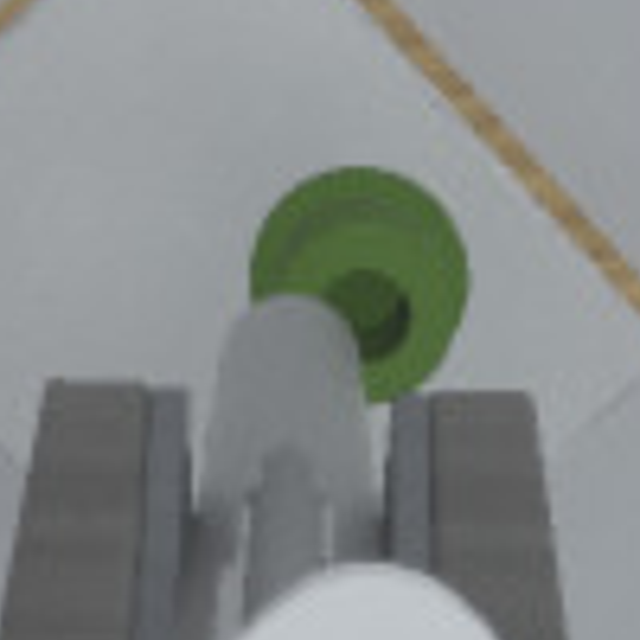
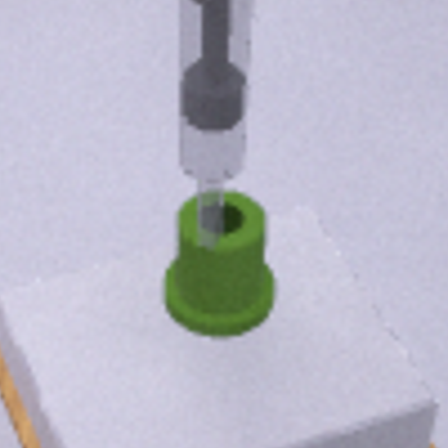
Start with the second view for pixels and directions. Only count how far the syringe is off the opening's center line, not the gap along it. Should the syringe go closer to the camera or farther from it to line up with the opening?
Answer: Farther
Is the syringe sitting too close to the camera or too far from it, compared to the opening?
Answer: Too close
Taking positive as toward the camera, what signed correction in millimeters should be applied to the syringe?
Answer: -5 mm
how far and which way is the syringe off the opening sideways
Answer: 2 mm left
